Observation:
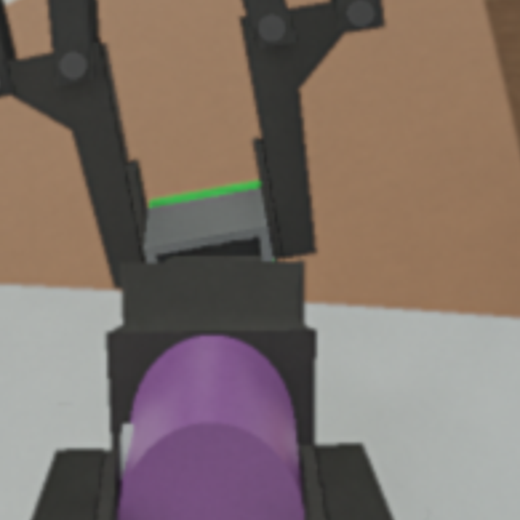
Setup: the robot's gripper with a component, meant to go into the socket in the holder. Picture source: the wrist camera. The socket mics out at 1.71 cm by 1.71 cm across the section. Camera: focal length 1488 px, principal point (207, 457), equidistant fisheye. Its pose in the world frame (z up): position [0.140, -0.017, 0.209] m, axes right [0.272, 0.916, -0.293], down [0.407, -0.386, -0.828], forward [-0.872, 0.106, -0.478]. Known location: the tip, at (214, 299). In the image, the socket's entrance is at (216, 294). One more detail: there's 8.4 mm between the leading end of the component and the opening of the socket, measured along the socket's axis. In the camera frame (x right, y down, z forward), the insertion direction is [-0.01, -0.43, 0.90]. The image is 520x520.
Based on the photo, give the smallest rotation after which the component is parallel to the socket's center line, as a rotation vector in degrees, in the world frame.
[0, 0, 1]
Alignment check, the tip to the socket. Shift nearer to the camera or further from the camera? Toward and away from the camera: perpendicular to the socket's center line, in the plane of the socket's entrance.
further
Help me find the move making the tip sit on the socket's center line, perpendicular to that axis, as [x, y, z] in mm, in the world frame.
[0.1, -0.3, -2.1]
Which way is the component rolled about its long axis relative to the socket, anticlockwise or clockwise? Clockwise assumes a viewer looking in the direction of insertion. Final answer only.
clockwise
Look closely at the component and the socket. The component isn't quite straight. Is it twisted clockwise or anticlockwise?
clockwise
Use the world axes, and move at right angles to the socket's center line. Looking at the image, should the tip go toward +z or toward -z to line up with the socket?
-z
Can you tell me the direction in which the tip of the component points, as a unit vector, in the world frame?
[-0.96, 0.27, -0.08]
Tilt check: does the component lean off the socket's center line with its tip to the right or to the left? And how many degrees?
right, 1.0°
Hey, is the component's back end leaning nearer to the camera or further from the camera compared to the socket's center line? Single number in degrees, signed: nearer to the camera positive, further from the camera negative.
-0.2
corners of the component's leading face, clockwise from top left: (169, 257), (259, 256), (259, 340), (171, 341)
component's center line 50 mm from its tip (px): (212, 428)
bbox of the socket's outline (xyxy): [155, 237, 276, 351]
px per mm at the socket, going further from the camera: 5.7
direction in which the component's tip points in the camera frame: [0.01, -0.43, 0.90]
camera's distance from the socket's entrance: 24.7 cm
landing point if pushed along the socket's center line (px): (214, 282)
